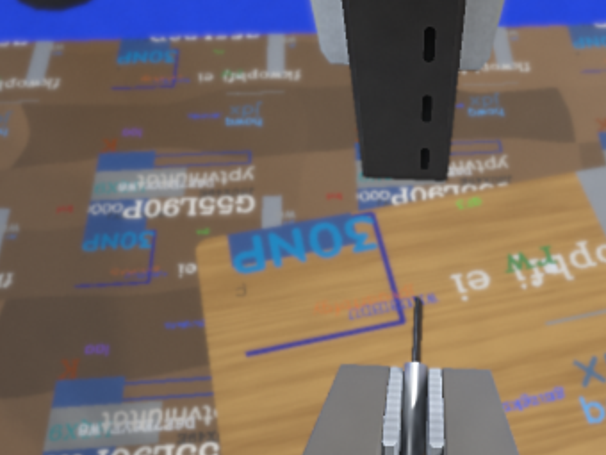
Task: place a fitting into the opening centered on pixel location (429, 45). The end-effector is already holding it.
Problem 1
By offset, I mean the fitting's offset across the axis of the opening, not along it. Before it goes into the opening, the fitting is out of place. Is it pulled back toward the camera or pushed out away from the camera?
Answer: Pushed out

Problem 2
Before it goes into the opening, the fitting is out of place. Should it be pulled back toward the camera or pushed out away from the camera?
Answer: Pulled back

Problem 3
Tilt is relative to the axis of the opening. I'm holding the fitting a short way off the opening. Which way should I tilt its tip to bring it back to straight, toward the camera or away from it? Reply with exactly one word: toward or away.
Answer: away

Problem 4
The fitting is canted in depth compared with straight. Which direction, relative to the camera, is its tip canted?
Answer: Toward the camera
